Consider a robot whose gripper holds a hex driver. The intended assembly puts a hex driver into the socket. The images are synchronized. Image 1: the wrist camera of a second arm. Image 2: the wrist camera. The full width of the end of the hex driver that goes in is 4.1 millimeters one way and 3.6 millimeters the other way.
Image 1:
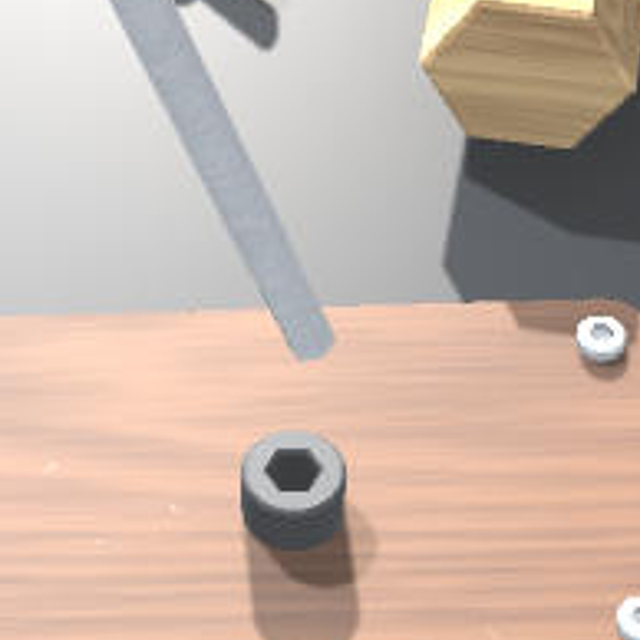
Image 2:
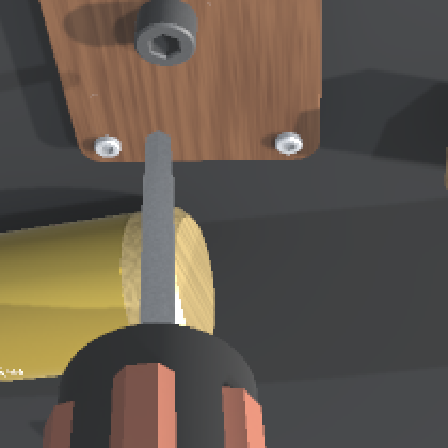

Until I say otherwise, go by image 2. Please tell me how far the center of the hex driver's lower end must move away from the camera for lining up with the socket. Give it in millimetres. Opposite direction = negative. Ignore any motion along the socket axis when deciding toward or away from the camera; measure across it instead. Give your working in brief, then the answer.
Image 2: leading end at (158, 141), socket at (164, 46)
Image 1: leading end at (313, 345), socket at (293, 470)
Let g be the gap along the axis, d the offset away from image 2's camera, and s the offset to the right in image 2
s ≈ 0.2 mm
In image 2 it looks 13.6 mm out along the axis: 0.72 g + 0.7 d = 13.6
In image 1 it looks 1.6 mm across the axis (right is positive): 0.99 d + 0.11 s = 1.6
Solving: g = 17.3 mm, d = 1.6 mm
So: -1.6

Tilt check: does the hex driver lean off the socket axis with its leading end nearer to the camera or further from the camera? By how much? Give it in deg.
20 deg further

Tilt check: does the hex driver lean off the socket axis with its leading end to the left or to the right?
left
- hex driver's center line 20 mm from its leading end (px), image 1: (228, 174)
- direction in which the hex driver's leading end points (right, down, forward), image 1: [0.33, 0.59, 0.74]
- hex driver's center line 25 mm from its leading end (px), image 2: (158, 245)
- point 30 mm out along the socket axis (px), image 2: (152, 206)
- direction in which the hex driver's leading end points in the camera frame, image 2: [0.01, -0.67, 0.74]
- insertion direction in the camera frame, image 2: [0.07, -0.89, 0.46]
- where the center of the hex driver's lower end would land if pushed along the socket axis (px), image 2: (165, 53)
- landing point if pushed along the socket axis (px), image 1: (311, 470)
